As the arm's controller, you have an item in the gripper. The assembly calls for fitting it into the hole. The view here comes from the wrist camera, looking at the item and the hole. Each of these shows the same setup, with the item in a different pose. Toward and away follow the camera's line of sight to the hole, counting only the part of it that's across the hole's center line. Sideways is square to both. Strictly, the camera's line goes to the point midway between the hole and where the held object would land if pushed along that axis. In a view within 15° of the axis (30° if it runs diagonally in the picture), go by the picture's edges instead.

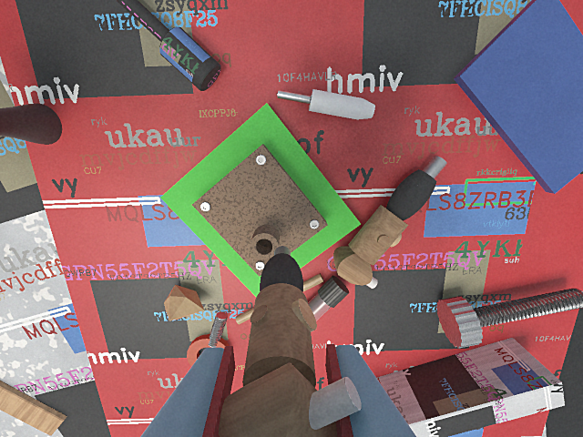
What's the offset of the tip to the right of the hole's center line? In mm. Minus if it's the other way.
9.3
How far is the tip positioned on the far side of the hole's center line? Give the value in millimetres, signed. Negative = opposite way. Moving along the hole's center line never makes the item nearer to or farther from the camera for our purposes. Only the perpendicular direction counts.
-2.2
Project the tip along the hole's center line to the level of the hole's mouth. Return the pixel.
[282, 245]
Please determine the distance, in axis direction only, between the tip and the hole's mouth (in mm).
9.3 mm

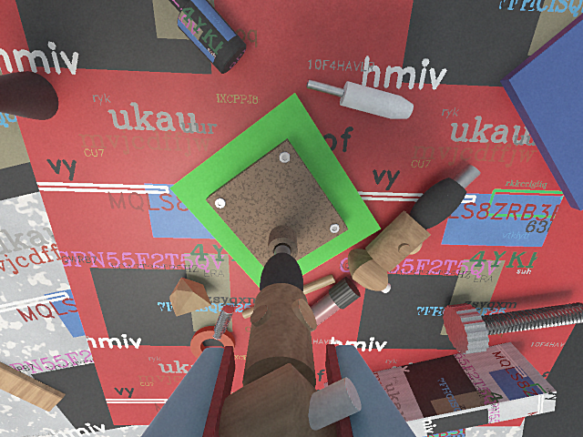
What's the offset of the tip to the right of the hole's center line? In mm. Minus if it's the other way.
0.0
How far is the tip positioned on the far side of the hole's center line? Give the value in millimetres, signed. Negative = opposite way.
-0.4
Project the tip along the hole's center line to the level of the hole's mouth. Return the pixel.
[282, 250]
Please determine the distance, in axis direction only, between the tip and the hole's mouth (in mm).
1.5 mm

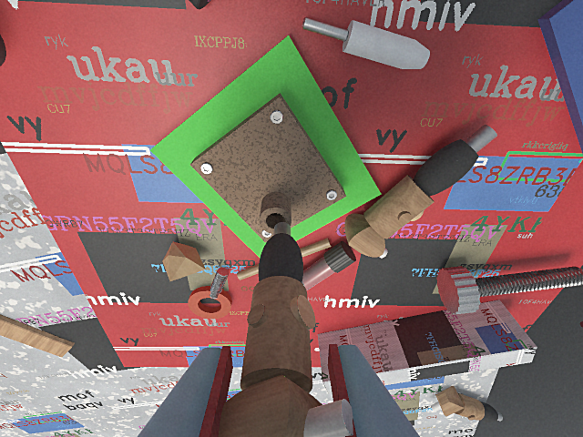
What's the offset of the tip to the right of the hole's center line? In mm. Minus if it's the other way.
3.4
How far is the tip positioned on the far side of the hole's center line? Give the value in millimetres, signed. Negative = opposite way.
2.7
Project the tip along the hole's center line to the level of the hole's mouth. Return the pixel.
[282, 226]
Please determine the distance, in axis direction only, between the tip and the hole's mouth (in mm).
1.7 mm

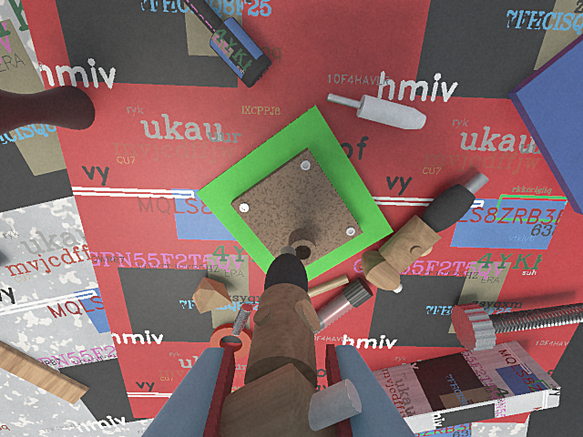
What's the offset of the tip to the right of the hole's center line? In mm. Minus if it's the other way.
-7.3
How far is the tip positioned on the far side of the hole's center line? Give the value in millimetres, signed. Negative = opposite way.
-5.7
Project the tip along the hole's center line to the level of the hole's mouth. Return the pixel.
[288, 243]
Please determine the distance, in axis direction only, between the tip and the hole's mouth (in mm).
9.5 mm

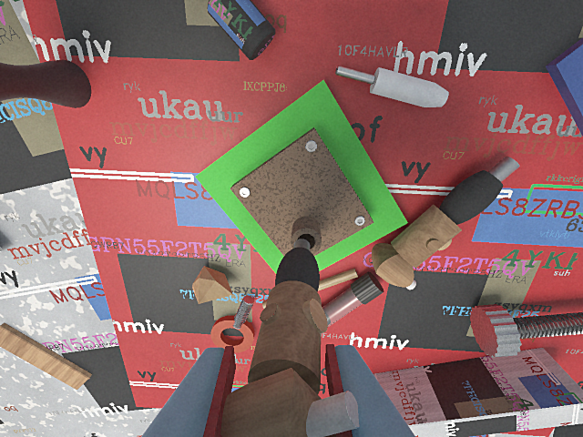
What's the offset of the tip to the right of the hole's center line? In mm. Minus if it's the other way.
-2.0
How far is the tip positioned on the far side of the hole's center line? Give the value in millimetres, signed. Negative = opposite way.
0.9
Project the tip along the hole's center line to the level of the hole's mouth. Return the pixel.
[302, 243]
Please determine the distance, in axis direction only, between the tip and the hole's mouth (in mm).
1.6 mm

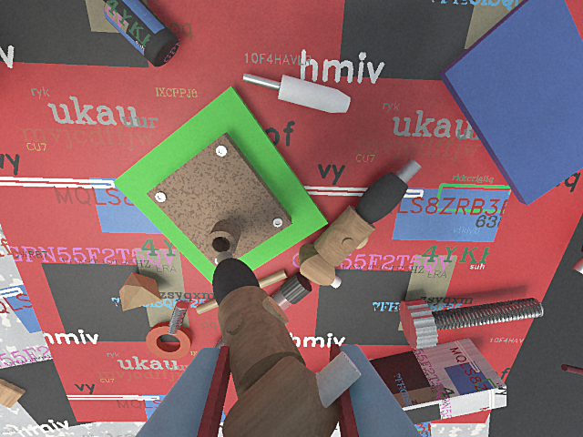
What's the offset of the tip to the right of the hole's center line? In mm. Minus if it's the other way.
3.9
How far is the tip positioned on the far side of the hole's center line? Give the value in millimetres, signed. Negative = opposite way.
1.5
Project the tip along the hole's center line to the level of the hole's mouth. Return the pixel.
[227, 250]
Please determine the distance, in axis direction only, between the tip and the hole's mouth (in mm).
7.5 mm

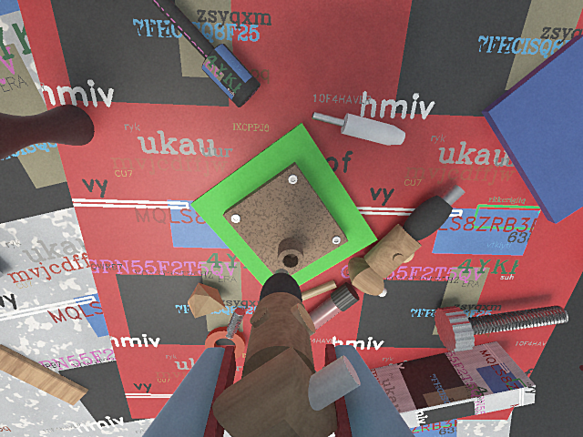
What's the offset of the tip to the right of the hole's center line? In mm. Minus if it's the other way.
-4.9
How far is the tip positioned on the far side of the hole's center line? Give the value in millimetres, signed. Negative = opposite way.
-2.2
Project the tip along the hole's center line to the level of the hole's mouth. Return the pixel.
[281, 257]
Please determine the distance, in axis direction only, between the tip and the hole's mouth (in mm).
17.4 mm

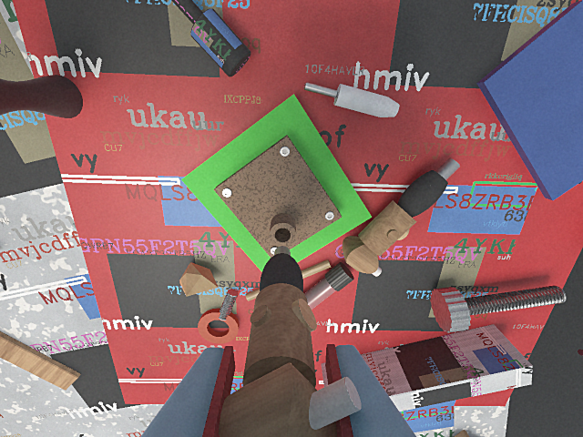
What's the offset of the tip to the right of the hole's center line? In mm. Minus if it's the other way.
0.0
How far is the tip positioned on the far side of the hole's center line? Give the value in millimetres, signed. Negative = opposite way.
0.0
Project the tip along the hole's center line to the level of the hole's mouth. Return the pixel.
[282, 235]
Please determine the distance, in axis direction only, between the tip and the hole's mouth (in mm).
19.0 mm
